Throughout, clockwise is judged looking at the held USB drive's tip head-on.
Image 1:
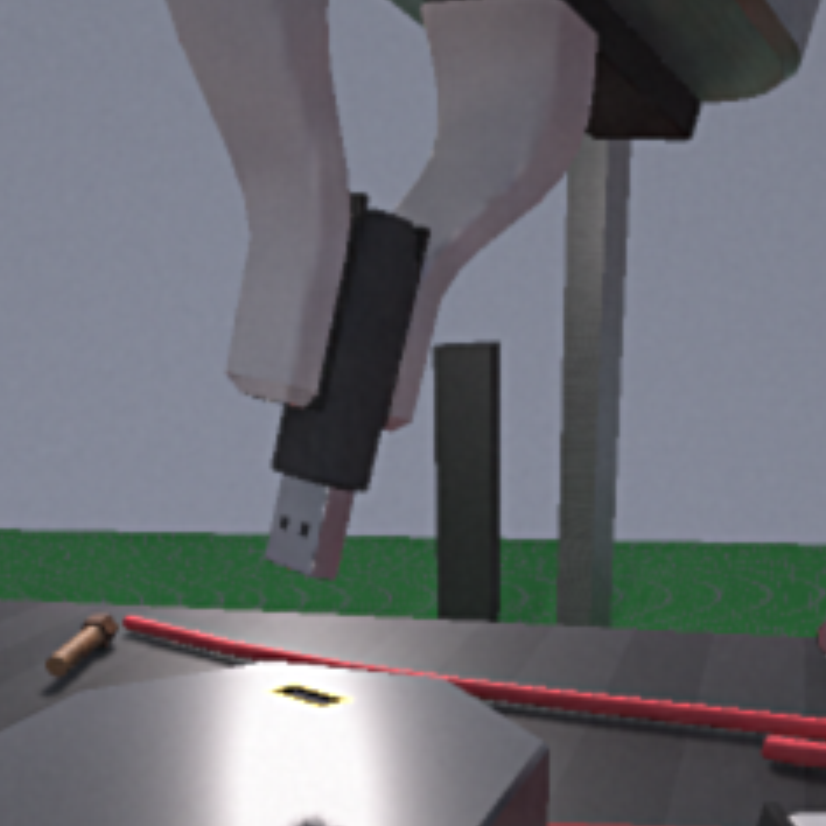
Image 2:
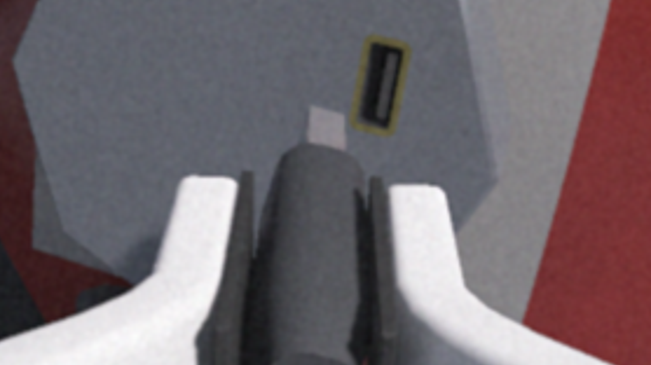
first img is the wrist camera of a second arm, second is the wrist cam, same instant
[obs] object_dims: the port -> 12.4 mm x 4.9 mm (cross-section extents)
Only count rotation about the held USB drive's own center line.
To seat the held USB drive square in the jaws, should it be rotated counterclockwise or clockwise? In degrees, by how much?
Clockwise, 15 degrees
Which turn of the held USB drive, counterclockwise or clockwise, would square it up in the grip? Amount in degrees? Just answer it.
Clockwise, 15 degrees
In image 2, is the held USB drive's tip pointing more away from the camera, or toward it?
Away
